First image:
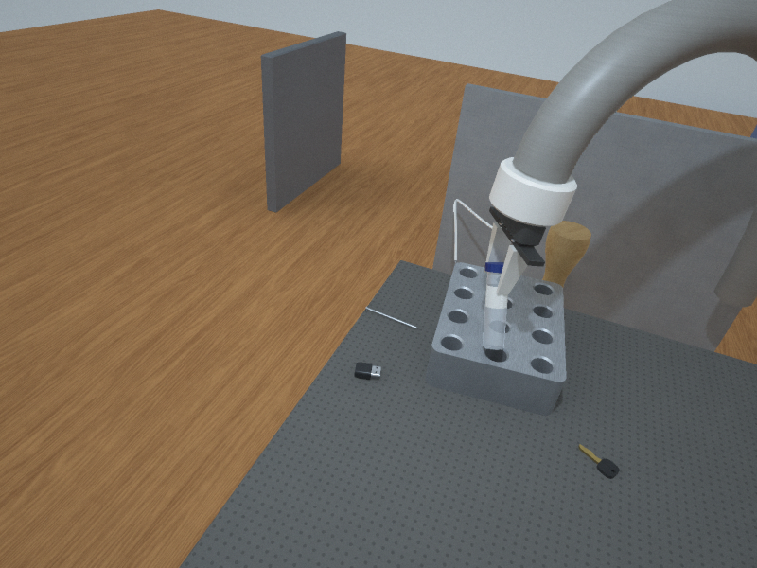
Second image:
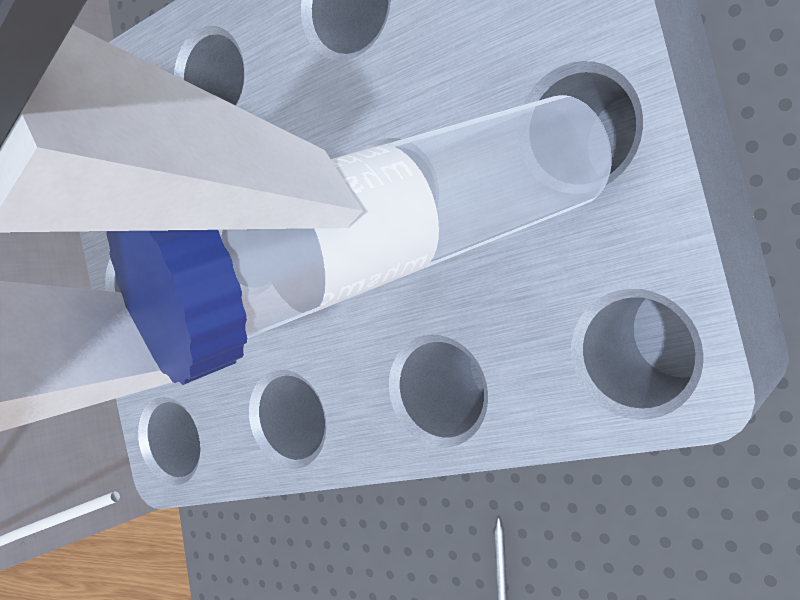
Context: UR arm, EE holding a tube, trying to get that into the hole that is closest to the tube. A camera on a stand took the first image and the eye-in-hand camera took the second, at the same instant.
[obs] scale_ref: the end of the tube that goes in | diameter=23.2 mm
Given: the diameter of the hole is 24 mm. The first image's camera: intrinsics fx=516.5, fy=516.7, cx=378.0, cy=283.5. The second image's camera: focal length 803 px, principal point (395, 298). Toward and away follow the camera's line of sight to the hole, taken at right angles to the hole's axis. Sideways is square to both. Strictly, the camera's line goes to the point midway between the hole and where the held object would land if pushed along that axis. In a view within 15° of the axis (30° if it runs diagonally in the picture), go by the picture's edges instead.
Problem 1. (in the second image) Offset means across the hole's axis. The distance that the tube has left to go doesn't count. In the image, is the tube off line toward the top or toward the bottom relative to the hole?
Toward the bottom
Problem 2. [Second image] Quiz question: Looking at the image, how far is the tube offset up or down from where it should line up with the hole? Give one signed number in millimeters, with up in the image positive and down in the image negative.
-4.9 mm
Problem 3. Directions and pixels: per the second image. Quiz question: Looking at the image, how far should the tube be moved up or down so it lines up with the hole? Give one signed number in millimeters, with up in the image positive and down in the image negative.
+4.9 mm
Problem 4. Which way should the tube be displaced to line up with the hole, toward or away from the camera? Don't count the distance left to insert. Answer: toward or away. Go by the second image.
away
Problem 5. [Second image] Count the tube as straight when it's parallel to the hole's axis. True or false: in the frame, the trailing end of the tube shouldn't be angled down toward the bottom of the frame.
True
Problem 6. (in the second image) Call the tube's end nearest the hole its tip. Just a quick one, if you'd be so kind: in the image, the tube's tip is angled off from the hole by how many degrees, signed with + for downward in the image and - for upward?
-21°
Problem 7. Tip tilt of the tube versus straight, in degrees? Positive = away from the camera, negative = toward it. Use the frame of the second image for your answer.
-18°
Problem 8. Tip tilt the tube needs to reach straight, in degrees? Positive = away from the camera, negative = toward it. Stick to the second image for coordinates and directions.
+18°
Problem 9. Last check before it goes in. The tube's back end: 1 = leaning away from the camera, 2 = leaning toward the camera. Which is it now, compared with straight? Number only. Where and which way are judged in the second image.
1
